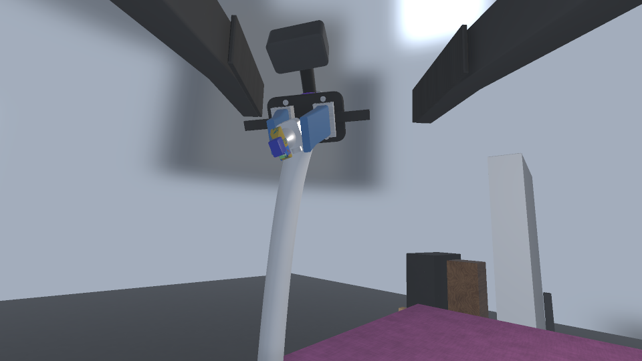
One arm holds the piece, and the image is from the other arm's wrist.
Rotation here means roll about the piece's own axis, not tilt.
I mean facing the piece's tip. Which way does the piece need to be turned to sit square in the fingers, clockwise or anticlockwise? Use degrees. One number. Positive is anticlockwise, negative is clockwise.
-14
